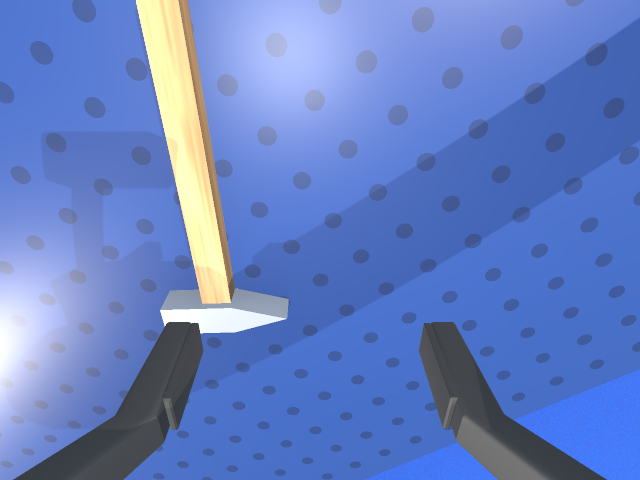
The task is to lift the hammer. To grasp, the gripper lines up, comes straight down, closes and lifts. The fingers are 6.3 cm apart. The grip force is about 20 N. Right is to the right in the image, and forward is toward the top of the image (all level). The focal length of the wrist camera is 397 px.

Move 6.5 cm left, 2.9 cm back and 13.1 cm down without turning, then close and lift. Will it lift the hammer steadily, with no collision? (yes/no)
yes

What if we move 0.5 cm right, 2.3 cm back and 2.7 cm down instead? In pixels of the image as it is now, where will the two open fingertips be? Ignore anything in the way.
(242, 332) and (410, 332)
